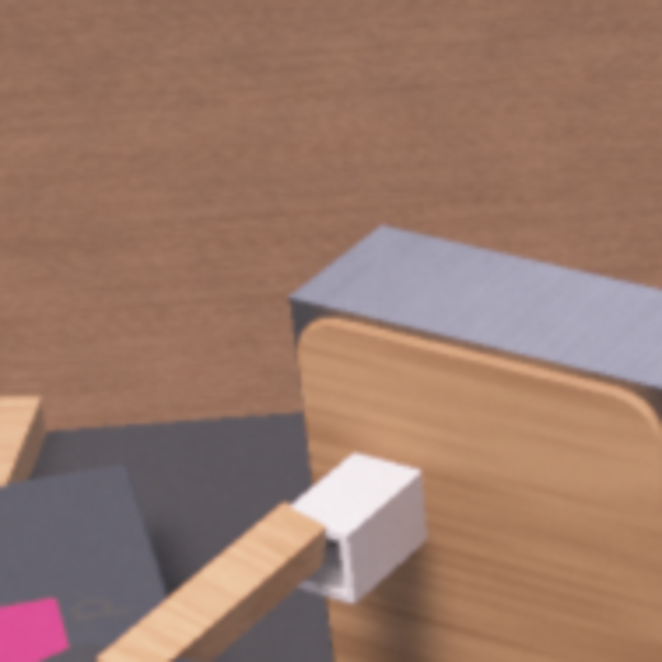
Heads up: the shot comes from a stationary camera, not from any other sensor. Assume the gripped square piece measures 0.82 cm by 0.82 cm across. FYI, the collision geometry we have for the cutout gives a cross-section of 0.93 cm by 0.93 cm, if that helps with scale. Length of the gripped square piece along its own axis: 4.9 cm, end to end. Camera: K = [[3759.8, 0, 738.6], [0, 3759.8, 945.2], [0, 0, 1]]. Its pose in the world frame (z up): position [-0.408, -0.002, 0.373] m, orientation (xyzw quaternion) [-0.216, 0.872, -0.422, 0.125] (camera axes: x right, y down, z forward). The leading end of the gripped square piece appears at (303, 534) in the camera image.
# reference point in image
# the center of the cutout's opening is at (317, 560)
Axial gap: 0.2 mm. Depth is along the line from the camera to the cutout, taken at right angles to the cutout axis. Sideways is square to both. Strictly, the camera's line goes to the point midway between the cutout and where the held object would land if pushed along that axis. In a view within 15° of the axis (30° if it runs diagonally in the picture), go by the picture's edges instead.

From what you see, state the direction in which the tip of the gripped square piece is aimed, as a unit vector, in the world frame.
[0.00, -1.00, 0.00]

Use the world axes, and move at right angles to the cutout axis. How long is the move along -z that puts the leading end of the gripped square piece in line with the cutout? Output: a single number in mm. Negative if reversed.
4.3

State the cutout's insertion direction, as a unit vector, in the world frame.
[0.00, -1.00, 0.00]

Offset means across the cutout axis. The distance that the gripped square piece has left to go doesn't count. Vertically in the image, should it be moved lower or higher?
Lower

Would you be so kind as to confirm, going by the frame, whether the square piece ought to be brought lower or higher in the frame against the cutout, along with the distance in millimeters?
Lower, 4.5 mm

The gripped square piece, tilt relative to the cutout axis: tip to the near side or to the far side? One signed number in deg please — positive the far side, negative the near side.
0.0

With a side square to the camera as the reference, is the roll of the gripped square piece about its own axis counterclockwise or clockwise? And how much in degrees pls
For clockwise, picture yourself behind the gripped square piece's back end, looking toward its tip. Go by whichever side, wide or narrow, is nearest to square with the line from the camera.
counterclockwise, 31.1°

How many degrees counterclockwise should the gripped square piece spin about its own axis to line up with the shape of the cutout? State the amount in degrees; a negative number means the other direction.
14.5

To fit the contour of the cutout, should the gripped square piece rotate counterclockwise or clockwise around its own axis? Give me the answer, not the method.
counterclockwise
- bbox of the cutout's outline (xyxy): [289, 527, 344, 592]
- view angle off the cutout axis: 47.4°
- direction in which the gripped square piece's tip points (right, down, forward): [0.48, -0.55, 0.68]
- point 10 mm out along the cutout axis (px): (281, 591)
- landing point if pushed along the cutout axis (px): (303, 533)
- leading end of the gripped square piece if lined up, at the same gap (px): (316, 560)
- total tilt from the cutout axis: 0.0°
